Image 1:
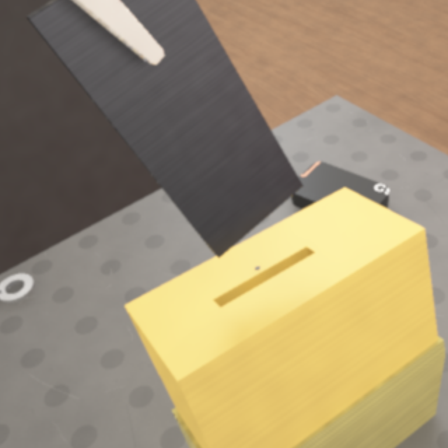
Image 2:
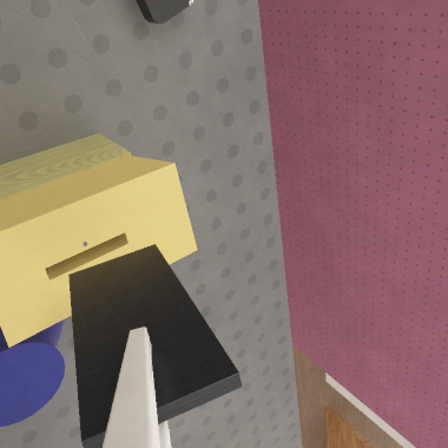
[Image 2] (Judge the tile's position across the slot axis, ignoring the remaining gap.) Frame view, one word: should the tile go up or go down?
down
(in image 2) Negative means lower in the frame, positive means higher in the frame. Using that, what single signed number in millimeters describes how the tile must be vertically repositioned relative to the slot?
-2 mm
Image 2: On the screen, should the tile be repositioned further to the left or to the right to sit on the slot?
It should be repositioned further to the left.
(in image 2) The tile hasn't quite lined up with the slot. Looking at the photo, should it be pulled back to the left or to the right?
It should be pulled back to the left.
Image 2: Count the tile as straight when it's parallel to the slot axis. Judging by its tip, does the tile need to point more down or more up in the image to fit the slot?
down
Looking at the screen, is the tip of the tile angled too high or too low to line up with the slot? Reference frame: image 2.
Too high
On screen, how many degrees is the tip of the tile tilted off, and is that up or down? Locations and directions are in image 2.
4°, up
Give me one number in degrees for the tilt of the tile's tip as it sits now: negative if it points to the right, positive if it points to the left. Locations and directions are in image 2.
-15°
